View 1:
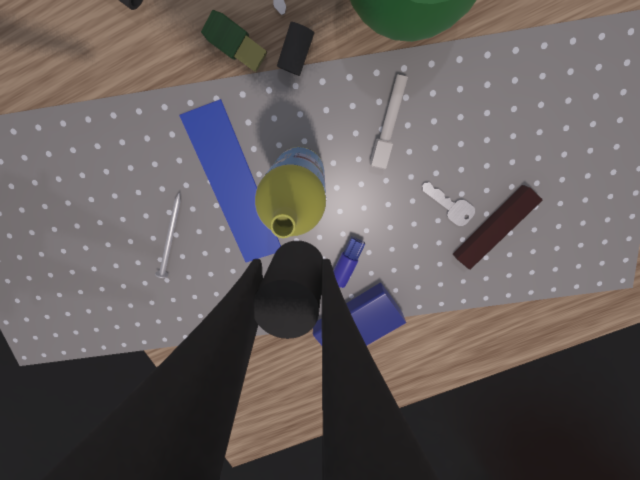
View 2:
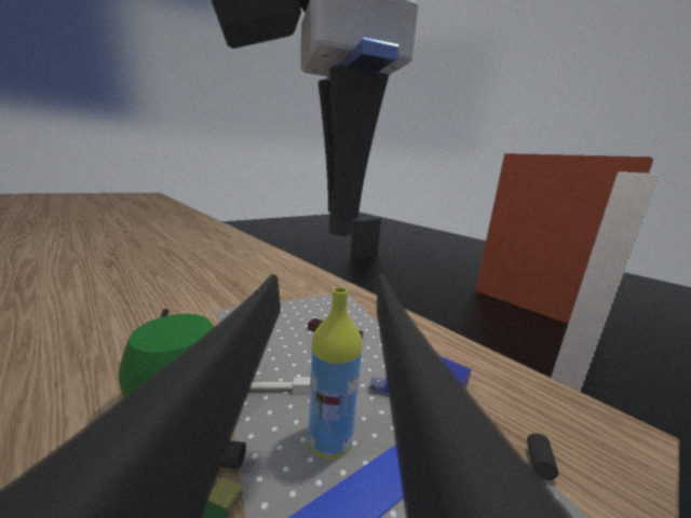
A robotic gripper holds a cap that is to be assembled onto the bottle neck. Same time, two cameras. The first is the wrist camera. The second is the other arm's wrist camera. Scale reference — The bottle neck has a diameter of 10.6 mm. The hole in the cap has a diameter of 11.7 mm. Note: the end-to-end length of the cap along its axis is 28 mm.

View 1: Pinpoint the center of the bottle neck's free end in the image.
(282, 226)
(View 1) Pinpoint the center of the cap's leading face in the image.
(298, 264)
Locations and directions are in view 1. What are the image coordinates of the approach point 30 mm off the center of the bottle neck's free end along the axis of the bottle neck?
(274, 253)
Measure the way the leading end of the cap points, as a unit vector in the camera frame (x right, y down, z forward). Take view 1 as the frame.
[0.06, -0.34, 0.94]
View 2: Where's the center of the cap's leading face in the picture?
(340, 232)
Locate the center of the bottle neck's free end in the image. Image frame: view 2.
(340, 290)
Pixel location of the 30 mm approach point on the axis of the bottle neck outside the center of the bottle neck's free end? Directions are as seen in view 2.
(343, 248)
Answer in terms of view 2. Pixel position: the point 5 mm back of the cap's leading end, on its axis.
(341, 225)
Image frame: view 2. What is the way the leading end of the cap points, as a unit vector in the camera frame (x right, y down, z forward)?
[-0.09, 0.93, 0.36]
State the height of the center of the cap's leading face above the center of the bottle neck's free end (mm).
38.9 mm
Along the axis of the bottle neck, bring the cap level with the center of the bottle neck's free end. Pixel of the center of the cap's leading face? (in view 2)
(337, 285)
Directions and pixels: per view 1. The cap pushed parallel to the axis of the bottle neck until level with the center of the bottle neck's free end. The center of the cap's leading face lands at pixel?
(303, 226)
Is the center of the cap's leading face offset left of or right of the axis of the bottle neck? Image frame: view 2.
Left
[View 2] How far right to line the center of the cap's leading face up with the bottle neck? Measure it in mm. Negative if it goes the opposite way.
2.4
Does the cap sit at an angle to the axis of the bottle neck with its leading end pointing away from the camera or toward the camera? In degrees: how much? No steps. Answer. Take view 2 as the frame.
Away, 3°
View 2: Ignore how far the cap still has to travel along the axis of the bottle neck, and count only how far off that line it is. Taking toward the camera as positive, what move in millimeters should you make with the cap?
8.2 mm
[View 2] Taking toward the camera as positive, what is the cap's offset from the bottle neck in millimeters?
-8.2 mm
